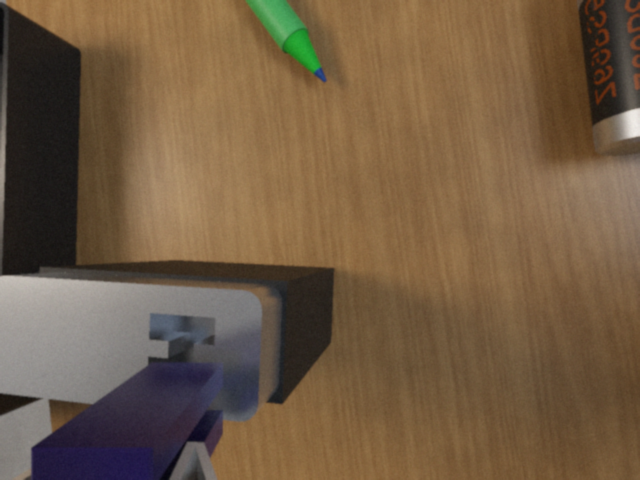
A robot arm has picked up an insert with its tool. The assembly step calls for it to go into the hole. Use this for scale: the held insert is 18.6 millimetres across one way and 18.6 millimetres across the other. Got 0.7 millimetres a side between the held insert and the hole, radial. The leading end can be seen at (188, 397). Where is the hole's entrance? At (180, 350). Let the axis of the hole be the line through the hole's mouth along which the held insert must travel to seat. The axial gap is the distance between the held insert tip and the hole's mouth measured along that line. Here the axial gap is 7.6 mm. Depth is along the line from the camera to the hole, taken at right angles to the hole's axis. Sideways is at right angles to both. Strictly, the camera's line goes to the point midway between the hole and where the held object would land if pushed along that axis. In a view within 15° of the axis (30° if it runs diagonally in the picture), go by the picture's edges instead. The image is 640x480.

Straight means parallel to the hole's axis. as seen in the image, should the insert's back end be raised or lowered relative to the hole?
it should be raised.
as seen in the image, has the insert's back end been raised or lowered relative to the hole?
it's been lowered.
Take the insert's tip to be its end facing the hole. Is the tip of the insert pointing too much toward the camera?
No
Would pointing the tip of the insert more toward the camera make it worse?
No
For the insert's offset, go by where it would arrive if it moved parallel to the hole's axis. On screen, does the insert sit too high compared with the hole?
No
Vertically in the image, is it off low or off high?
Low
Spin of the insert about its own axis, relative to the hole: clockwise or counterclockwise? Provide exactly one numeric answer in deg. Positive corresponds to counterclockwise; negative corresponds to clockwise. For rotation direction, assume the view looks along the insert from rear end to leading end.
2
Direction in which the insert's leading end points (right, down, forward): [0.00, 0.01, 1.00]
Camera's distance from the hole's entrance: 13.5 cm
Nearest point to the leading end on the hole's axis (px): (166, 357)
